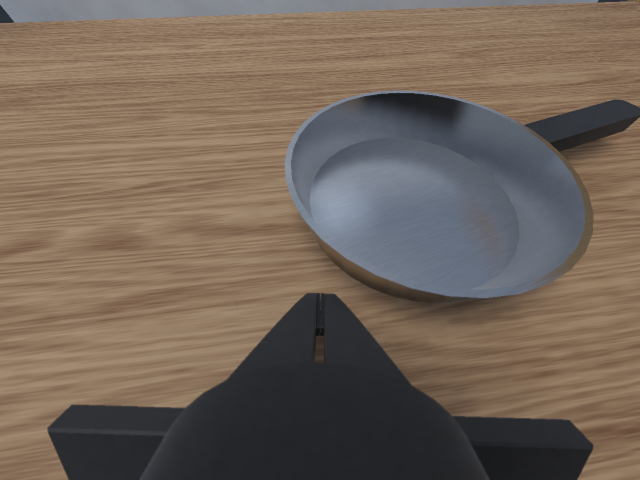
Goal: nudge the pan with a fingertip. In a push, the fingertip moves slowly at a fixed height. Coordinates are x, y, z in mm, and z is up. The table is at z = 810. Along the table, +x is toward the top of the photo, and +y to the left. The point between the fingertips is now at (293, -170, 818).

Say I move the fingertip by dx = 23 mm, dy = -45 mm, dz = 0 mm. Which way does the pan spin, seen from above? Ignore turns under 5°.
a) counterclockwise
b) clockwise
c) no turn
a

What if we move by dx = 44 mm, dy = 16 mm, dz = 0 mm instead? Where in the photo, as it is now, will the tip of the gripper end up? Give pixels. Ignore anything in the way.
(295, 227)
